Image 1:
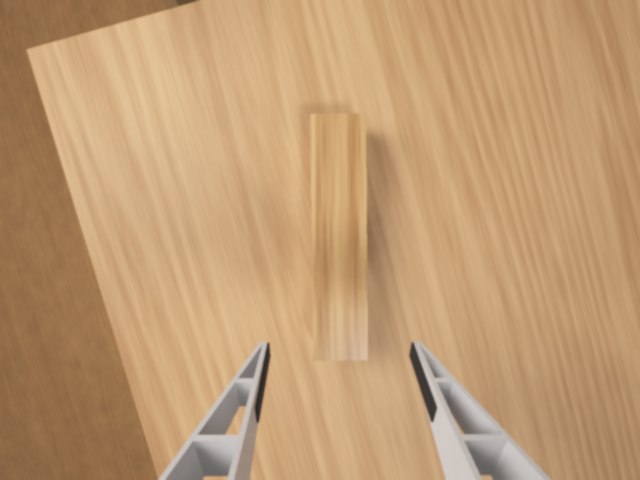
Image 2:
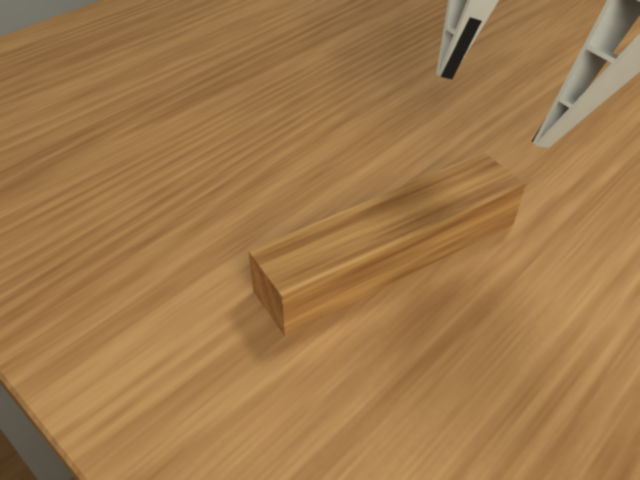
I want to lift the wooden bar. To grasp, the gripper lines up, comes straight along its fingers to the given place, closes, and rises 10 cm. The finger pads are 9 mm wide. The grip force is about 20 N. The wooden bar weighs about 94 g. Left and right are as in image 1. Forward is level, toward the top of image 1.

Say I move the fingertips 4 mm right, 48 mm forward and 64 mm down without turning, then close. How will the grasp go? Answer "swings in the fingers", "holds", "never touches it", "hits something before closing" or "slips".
holds
